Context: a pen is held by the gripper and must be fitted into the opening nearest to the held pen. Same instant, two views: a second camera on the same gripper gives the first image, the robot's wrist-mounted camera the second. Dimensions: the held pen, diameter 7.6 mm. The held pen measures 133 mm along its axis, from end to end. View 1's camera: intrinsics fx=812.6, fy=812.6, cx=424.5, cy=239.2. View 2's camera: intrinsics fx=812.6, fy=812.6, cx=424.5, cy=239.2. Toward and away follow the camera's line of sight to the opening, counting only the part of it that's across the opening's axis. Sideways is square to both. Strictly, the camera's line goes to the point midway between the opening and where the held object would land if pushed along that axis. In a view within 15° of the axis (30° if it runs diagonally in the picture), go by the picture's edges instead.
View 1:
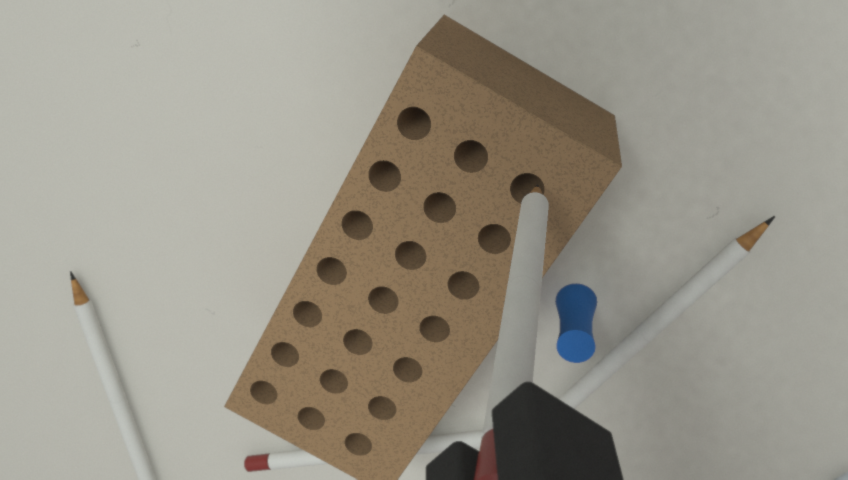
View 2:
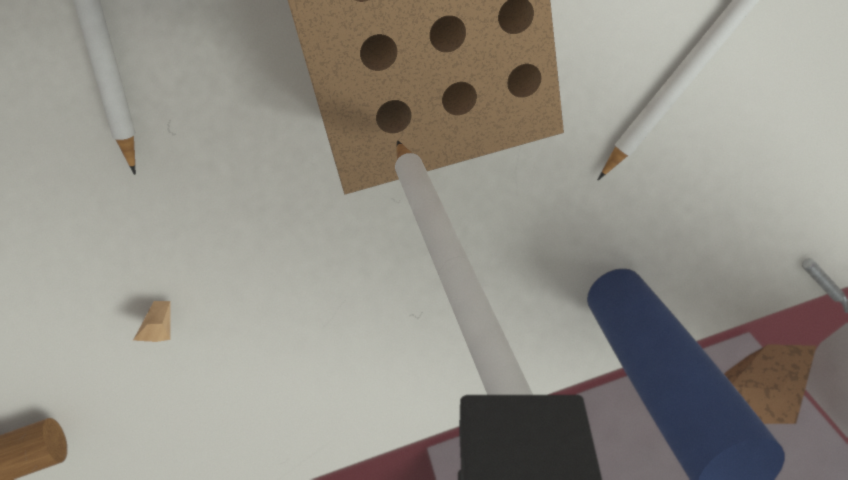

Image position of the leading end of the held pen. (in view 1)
[537, 185]
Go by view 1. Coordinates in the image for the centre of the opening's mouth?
[527, 189]
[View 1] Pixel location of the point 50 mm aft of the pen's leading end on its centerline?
[527, 258]
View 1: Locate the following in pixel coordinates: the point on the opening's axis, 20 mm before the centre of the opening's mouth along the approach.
[523, 214]
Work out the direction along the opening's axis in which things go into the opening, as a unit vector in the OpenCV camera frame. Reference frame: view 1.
[0.17, -0.42, 0.89]
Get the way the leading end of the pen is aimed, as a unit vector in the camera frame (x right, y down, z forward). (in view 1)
[0.17, -0.42, 0.89]
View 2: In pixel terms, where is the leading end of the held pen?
[398, 141]
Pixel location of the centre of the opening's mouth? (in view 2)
[393, 116]
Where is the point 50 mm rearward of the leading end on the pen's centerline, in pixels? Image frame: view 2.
[438, 232]
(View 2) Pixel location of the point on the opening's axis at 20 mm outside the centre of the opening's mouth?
[407, 146]
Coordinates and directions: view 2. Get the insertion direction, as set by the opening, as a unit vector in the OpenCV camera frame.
[-0.22, -0.53, 0.82]
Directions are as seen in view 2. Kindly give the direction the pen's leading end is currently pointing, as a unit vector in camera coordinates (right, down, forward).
[-0.22, -0.53, 0.82]
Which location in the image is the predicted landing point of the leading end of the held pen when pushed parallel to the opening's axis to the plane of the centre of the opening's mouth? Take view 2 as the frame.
[393, 132]
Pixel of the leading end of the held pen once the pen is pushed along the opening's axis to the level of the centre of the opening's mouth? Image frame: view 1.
[538, 178]
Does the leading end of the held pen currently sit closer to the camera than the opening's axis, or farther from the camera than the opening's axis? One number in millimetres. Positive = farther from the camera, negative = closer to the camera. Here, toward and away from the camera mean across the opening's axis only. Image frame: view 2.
4.6
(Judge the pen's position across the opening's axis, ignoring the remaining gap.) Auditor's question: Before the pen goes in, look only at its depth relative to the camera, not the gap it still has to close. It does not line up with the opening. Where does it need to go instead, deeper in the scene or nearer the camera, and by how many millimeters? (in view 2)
Nearer the camera, 4.6 mm
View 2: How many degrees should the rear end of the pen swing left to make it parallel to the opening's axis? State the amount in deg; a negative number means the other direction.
0
